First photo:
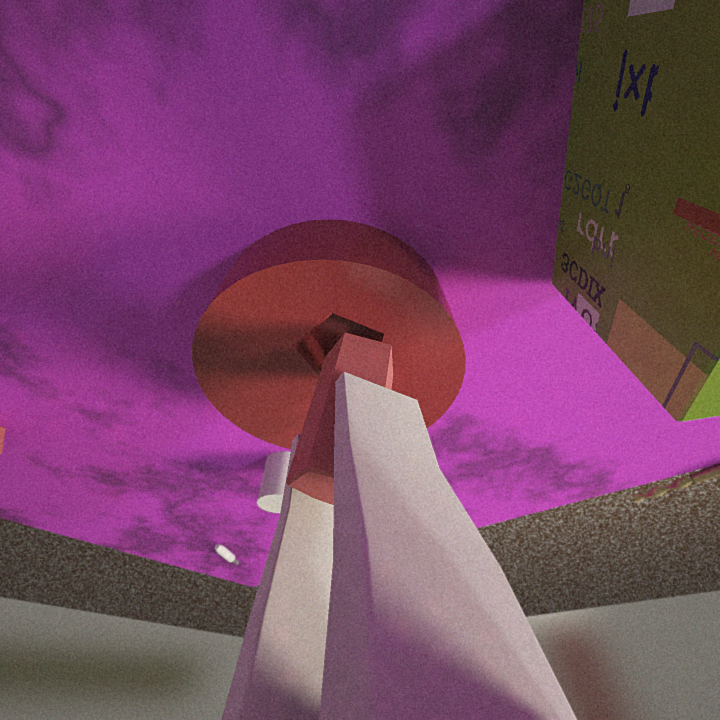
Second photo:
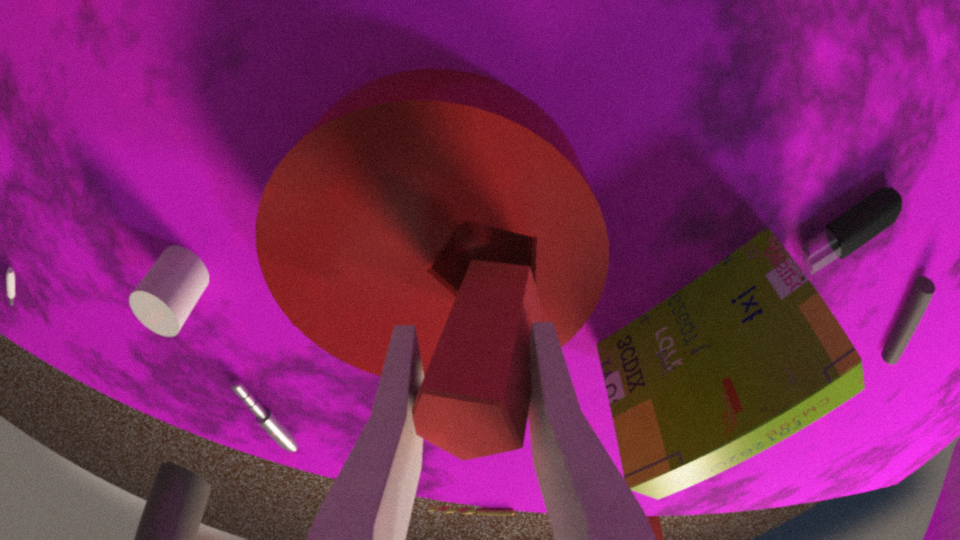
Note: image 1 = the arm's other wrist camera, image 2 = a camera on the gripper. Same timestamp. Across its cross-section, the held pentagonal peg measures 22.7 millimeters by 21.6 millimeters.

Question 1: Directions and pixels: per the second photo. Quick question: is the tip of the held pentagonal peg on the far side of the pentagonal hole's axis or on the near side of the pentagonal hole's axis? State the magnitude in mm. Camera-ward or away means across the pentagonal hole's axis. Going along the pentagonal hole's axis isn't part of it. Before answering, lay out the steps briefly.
The second photo: tip at [499, 293], pentagonal hole at [486, 267]
The first photo: tip at [362, 357], pentagonal hole at [340, 350]
Let g be the gap along the axis, d the offset away from the second photo's camera, and s the offset to the right in the second photo
s ≈ 3.2 mm
In the second photo it looks 6.5 mm out along the axis: 0.63 g + 0.77 d - 0.02 s = 6.5
In the first photo it looks 6.7 mm across the axis (right is positive): 0.91 d + 0.4 s = 6.7
Solving: g = 3.1 mm, d = 6.0 mm
Answer: far side, 6.0 mm

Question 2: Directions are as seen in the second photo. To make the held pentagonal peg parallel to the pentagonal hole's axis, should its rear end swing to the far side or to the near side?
far side

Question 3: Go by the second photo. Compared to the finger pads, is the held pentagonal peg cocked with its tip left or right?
right

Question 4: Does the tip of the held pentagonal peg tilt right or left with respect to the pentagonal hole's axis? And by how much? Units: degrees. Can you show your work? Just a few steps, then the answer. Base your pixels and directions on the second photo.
Tip at [499, 293]
30 mm back along its center line: [474, 382]
If it were straight, that would be at [503, 393]
The difference has a component of 28.4 px left
At about 4.99 px/mm, that's 28.4 / 4.99 = 5.7 mm
Its rear end leans asin(5.7 / 30) = 11° that way, so its tip points right
Answer: right, 11°

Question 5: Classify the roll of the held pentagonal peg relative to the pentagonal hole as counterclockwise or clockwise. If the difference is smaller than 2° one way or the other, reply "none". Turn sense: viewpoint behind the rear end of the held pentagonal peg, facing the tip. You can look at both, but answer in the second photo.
counterclockwise

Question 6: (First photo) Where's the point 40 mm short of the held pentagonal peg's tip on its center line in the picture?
[334, 484]

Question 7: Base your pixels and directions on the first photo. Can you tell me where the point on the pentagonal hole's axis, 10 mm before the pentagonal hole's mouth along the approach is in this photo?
[339, 372]

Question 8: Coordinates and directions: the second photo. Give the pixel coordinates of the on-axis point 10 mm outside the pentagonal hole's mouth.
[486, 295]

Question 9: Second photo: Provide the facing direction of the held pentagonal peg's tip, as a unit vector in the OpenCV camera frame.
[0.20, -0.55, 0.81]

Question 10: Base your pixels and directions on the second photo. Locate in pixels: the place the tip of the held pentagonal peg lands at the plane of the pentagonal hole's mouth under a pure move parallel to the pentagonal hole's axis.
[499, 285]

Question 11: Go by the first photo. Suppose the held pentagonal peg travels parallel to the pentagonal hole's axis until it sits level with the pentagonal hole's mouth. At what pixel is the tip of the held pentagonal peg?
[361, 350]
